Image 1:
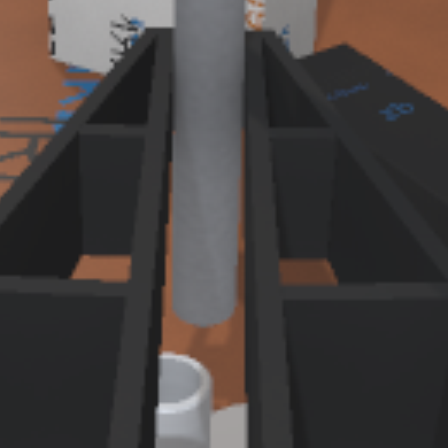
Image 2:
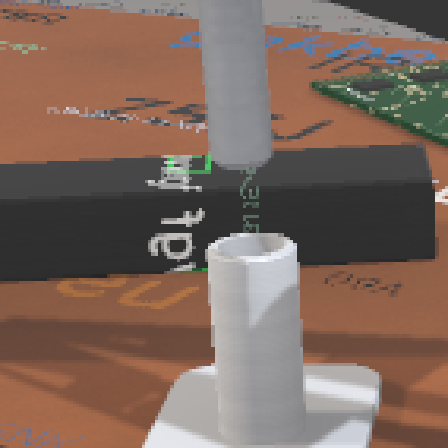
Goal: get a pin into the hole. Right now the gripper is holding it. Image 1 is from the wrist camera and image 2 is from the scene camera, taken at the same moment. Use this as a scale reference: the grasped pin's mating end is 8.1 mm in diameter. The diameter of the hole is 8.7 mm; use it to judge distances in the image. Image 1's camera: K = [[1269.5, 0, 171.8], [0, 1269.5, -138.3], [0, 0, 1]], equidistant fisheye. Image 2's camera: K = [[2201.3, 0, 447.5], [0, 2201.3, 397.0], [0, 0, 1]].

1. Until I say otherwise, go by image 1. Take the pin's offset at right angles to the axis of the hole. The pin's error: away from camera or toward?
Away from the camera.
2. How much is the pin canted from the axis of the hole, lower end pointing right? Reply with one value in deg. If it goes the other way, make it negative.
0
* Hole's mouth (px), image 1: (168, 380)
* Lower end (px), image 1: (203, 312)
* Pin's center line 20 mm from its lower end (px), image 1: (206, 185)
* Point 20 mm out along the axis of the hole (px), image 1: (168, 264)
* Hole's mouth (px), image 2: (251, 245)
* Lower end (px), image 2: (242, 164)
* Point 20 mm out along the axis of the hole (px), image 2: (241, 92)
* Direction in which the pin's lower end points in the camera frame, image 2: [0.04, 0.93, 0.37]
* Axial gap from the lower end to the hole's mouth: 9 mm
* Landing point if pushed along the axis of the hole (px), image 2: (247, 232)
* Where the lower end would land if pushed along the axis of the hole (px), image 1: (202, 363)
